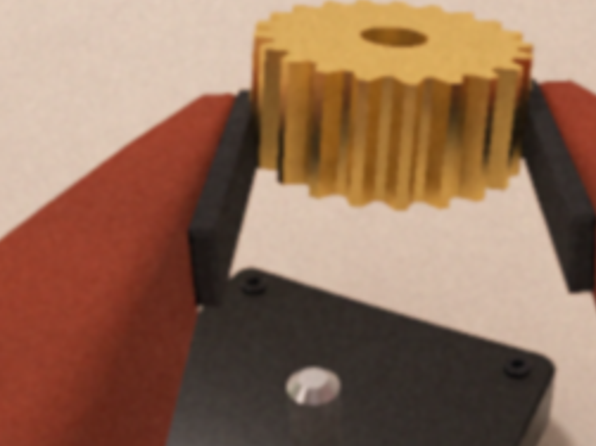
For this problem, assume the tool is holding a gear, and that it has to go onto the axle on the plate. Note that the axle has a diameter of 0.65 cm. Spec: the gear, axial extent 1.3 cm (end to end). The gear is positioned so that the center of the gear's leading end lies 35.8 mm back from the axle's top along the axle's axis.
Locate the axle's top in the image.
(312, 378)
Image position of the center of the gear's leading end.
(385, 151)
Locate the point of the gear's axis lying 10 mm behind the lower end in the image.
(392, 61)
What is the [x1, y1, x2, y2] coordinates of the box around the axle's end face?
[298, 368, 327, 388]
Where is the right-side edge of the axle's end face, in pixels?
(327, 377)
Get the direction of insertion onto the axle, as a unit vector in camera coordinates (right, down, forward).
[0.01, 0.92, 0.40]
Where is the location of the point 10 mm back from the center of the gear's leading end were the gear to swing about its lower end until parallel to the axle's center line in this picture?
(384, 68)
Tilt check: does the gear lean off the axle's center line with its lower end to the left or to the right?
Left
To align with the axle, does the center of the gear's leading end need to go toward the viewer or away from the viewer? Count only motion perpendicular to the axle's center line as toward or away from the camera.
Away
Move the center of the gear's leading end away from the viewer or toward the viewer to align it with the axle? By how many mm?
Away, 3 mm
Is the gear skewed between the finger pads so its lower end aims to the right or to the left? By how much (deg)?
Left, 6 deg
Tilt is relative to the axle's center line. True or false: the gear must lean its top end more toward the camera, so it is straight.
True
